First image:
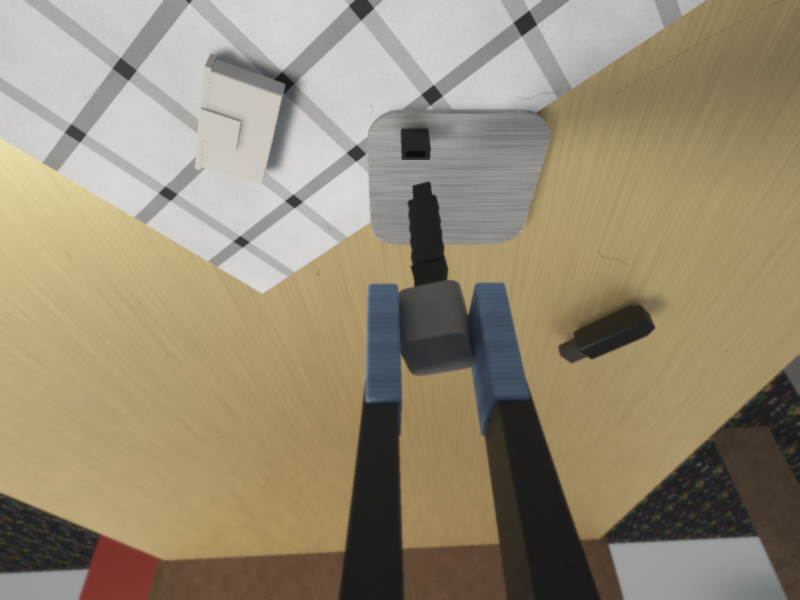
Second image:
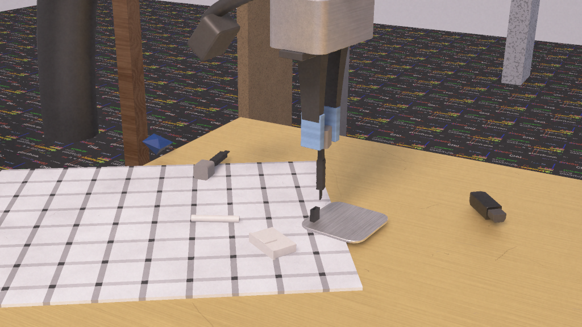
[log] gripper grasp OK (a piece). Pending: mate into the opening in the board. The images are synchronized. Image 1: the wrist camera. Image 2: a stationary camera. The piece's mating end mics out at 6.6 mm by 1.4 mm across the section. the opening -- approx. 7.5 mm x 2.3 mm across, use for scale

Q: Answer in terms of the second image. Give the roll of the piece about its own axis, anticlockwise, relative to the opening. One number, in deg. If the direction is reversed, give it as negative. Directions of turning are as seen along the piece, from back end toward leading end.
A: +17
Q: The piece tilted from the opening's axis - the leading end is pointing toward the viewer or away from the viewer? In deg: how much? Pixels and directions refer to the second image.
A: Toward, 1°
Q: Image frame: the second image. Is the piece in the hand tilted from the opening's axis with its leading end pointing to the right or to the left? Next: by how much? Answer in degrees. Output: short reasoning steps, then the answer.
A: Leading end at (320, 198)
30 mm back along its center line: (320, 169)
If it were straight, that would be at (321, 169)
The difference has a component of 0.5 px to the left
At about 1.08 px/mm, that's 0.5 / 1.08 = 0.5 mm
Its back end leans asin(0.5 / 30) = 1° that way, so its leading end points to the right
Final answer: Right, 1°
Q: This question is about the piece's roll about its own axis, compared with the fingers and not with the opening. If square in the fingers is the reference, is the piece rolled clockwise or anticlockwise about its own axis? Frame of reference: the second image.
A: Anticlockwise
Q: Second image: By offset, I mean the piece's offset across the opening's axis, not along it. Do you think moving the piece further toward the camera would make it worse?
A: Yes
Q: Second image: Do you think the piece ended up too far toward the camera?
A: Yes
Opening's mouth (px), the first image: (416, 154)
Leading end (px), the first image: (421, 184)
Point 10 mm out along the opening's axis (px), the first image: (417, 171)
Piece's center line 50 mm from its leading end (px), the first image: (431, 294)
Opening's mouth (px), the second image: (314, 208)
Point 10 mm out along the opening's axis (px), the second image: (315, 198)
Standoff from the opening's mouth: 10.9 mm
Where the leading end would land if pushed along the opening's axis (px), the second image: (320, 209)
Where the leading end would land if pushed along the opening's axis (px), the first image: (419, 166)
